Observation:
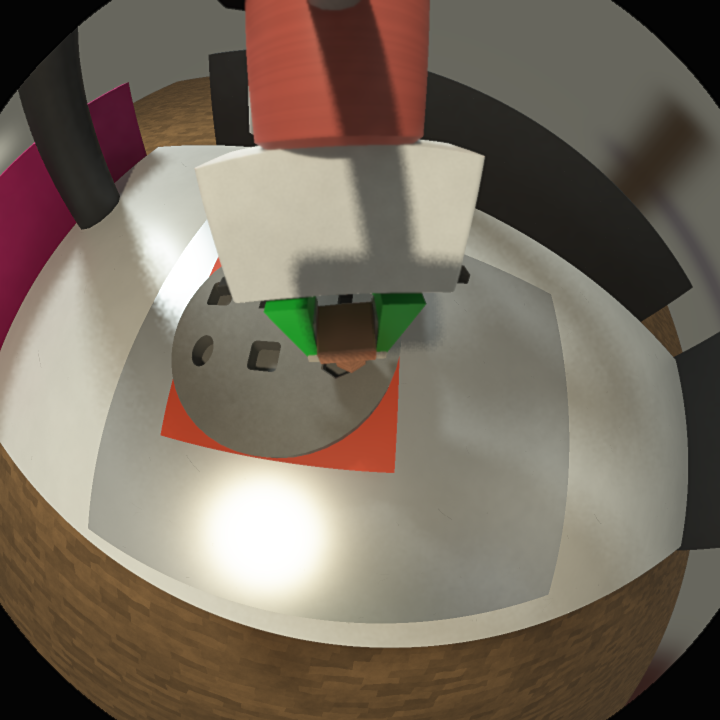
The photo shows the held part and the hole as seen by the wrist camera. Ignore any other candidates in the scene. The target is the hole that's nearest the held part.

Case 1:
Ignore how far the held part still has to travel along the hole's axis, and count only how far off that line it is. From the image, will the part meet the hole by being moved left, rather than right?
Yes
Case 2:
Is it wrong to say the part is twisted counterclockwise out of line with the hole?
No
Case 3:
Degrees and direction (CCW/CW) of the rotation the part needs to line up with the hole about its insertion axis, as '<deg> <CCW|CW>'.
8 CW
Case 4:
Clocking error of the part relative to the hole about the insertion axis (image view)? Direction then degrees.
CCW 8 deg
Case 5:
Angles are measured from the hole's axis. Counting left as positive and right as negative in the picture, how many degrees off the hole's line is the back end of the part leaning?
4°
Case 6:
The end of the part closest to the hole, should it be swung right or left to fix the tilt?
It should be swung left.
